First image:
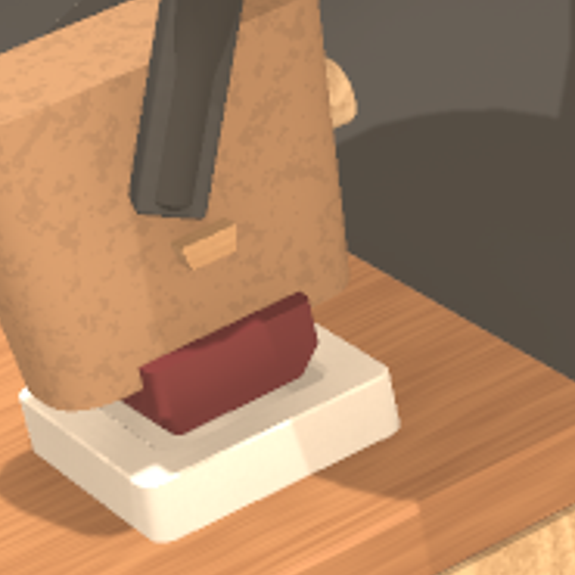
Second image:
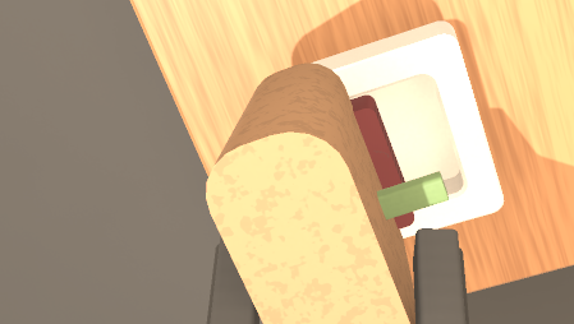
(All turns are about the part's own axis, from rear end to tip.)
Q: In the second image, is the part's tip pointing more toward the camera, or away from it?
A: Away
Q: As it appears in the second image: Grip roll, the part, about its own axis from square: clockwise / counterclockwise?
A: Counterclockwise
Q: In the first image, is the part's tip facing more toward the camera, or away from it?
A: Away
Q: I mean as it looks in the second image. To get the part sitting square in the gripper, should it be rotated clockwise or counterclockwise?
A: Clockwise
